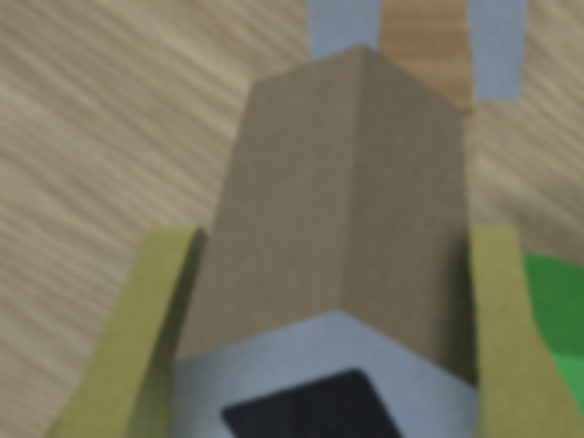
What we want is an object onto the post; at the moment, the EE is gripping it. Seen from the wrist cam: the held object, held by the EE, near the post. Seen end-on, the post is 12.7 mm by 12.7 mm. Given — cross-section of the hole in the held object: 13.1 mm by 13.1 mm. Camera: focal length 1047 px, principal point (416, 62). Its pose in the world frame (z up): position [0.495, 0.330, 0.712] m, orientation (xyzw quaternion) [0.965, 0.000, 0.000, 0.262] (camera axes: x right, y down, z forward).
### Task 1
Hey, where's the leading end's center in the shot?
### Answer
(350, 146)
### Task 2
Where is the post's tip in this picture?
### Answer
(425, 157)
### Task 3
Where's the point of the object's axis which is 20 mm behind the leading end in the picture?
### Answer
(339, 250)
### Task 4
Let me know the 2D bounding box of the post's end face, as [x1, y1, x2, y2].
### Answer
[382, 122, 468, 191]
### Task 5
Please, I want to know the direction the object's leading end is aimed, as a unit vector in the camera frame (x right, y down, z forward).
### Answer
[0.00, -0.47, 0.88]
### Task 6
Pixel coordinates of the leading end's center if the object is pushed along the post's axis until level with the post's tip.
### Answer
(350, 139)
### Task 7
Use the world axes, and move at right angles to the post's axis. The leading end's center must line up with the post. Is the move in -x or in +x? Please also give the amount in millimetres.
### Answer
9 mm +x
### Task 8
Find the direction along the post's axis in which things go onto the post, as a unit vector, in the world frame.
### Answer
[0.00, 0.00, -1.00]
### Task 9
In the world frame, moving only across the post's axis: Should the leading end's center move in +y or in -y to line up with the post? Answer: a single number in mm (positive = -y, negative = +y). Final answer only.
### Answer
3
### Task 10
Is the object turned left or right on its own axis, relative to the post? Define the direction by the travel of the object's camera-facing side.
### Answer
Left
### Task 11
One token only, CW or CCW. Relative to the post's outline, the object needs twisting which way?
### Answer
CW
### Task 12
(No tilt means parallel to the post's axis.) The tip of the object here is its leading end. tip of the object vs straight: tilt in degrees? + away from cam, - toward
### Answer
+2.1°
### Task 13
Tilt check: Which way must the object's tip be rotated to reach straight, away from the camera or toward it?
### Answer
The tip must be rotated 2.1° toward the camera.
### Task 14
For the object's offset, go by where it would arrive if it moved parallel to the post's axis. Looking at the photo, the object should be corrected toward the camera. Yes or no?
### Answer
No
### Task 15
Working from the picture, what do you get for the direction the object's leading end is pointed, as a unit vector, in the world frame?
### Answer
[0.00, -0.04, -1.00]
